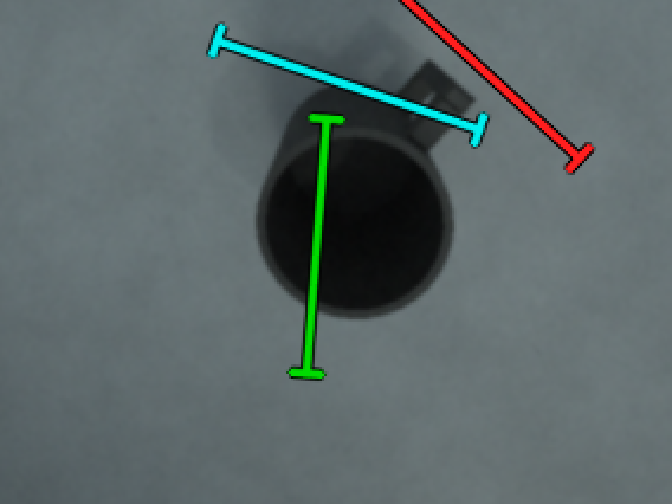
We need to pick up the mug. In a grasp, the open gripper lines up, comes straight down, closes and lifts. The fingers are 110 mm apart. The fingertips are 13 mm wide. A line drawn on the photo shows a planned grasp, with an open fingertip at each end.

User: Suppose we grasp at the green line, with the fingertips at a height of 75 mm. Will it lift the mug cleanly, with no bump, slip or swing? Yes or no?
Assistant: No
